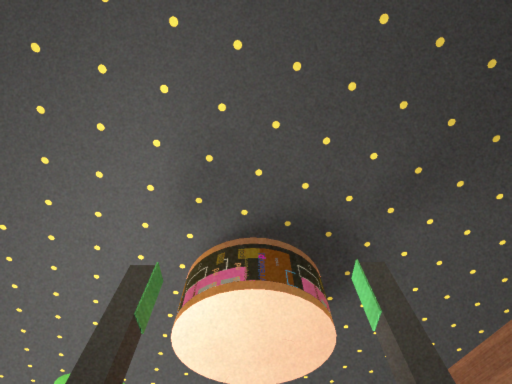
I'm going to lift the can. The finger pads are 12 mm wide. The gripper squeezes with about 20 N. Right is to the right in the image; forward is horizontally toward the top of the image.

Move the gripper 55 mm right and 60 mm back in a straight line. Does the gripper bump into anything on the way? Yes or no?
Yes
